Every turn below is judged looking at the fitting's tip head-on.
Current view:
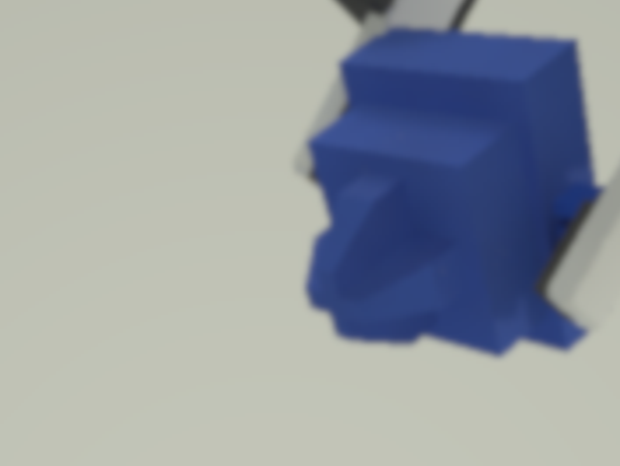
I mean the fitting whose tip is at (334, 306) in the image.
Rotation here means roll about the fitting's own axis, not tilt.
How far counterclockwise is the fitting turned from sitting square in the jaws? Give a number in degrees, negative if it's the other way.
14.9
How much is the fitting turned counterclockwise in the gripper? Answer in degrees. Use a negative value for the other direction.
14.9
